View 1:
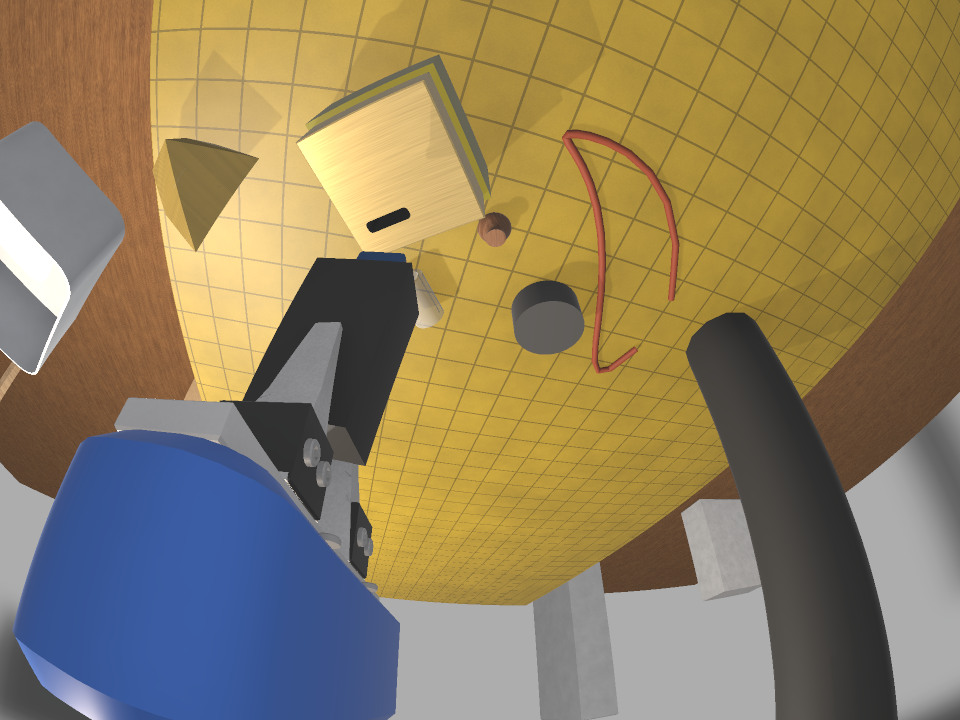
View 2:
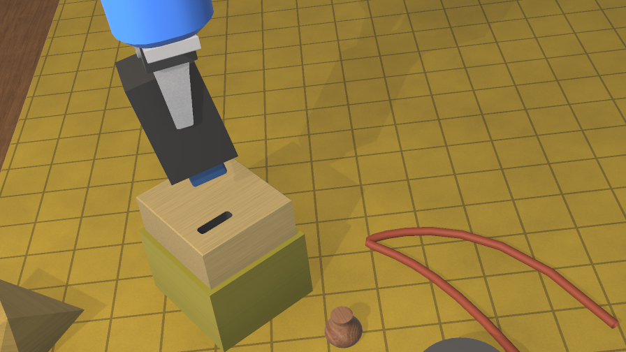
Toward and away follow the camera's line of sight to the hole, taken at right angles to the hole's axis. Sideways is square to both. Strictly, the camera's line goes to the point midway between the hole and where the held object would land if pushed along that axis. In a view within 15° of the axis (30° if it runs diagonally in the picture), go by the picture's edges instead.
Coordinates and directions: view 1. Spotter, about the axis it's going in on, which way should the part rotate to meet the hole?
Counterclockwise

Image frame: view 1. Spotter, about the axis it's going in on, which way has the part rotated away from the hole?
Clockwise

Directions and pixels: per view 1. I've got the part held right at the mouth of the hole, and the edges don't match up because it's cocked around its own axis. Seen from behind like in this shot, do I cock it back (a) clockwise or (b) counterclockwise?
b

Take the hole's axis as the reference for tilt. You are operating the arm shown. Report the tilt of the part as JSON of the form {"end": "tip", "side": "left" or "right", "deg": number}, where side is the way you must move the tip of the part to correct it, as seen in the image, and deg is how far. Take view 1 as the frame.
{"end": "tip", "side": "left", "deg": 7}

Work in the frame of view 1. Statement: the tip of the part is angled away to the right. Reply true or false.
true

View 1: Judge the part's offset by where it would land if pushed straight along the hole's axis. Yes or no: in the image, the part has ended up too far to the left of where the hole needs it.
No

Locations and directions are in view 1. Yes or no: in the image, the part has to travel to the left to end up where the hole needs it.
Yes

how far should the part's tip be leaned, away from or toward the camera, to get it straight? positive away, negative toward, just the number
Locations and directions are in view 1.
+9°

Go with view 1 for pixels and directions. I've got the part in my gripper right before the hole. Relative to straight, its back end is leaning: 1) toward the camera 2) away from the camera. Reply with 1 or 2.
2
